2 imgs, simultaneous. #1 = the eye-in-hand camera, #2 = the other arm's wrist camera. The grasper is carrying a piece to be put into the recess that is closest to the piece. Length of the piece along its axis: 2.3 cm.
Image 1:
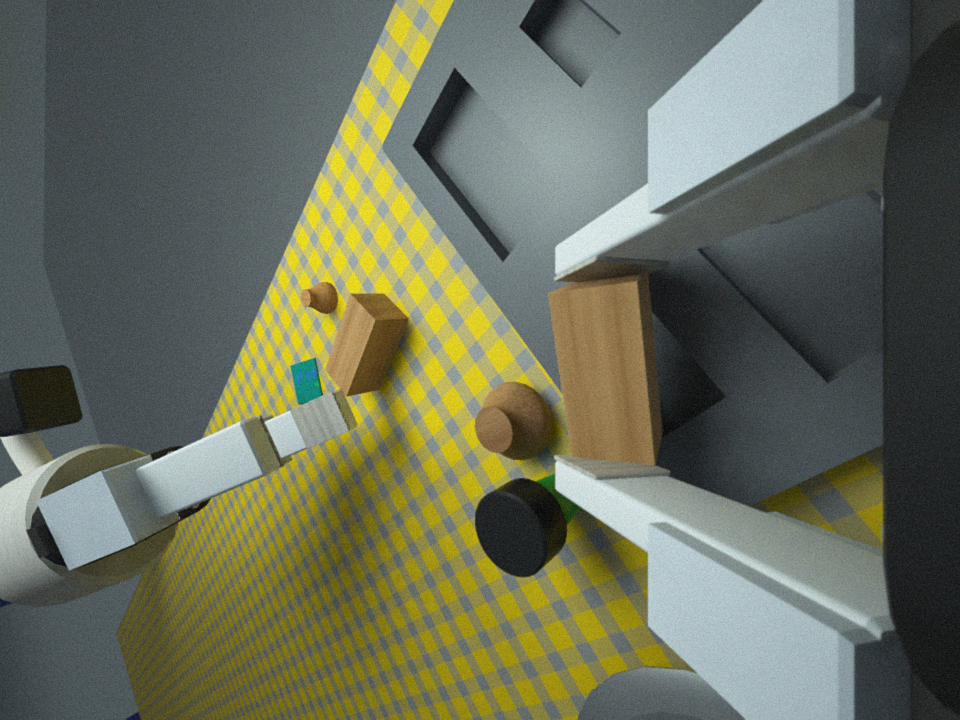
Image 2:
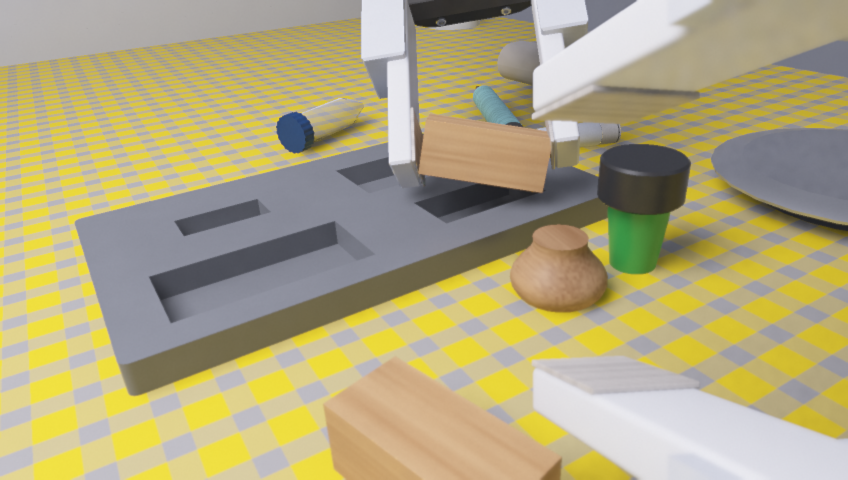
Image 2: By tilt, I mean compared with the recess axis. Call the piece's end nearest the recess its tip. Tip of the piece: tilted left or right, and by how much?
Left by 10.0°
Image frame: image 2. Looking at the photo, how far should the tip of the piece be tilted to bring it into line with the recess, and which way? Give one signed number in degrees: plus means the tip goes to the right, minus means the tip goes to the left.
10.0°
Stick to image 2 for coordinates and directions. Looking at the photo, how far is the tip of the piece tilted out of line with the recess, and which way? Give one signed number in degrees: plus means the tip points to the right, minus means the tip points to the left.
-10.0°
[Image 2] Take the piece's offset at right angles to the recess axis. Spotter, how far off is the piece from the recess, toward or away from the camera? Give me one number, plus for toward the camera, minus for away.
+3.2 mm
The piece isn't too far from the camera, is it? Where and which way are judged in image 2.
No, it isn't.
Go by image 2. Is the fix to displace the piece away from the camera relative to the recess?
Yes
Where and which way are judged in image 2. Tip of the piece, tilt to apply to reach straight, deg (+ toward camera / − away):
-10.7°
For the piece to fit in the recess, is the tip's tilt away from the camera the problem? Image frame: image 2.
No
